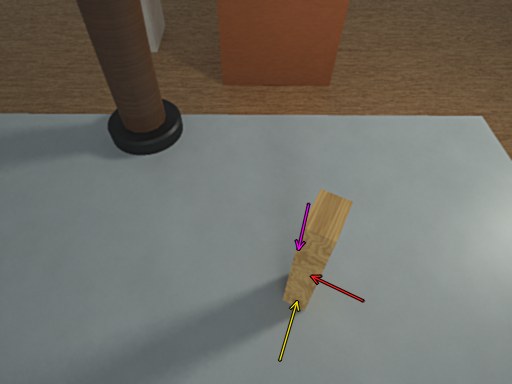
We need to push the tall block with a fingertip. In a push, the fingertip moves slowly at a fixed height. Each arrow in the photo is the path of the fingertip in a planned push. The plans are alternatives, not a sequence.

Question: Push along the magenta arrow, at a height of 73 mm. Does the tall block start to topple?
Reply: Yes

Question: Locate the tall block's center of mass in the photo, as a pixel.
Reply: [311, 260]

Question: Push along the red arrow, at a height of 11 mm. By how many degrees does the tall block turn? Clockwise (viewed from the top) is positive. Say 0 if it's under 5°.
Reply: -35
